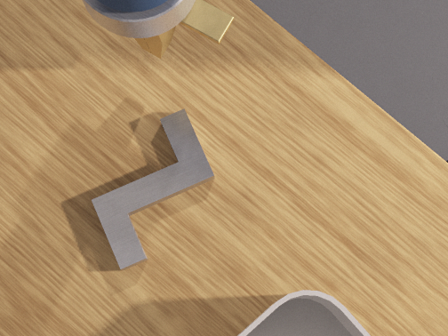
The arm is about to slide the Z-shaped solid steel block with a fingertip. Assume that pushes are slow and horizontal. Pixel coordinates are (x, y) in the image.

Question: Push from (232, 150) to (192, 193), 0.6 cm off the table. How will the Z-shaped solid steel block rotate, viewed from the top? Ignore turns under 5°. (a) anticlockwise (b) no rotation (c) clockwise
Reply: c
